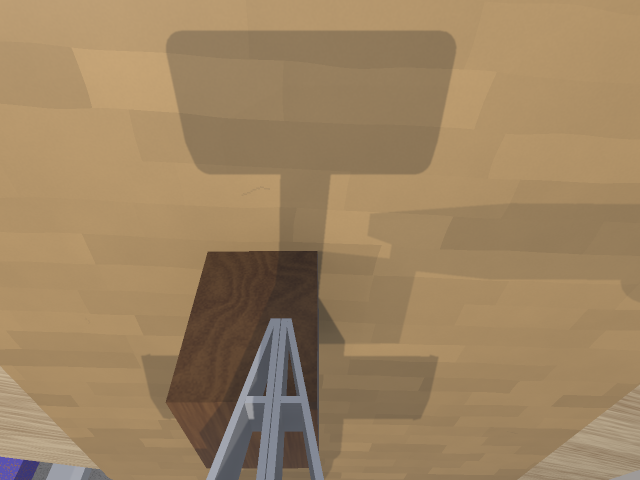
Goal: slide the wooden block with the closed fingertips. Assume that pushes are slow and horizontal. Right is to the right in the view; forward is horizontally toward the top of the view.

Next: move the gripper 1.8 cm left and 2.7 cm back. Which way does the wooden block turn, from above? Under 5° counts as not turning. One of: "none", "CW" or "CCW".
CCW
